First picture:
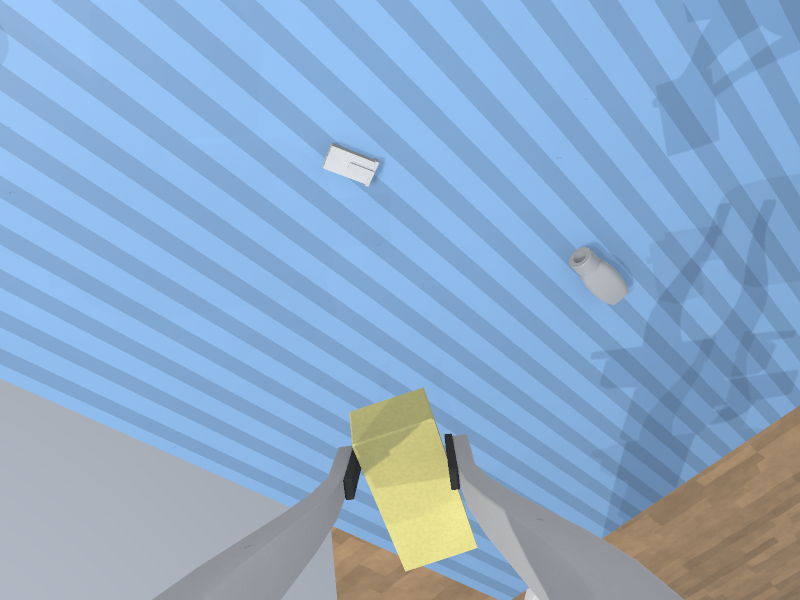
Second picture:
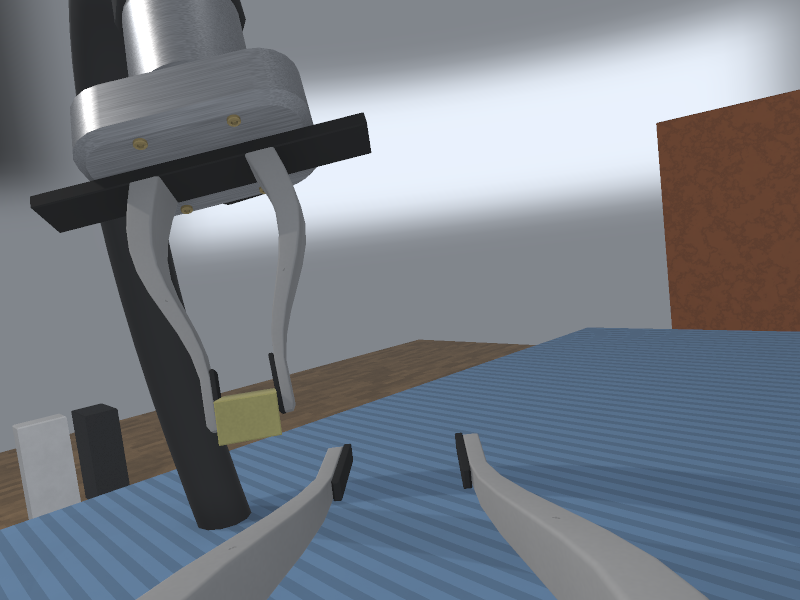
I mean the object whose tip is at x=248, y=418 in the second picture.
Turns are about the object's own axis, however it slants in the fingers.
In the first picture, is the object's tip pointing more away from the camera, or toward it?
Away

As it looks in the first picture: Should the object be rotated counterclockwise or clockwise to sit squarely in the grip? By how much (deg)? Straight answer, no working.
7.0° clockwise
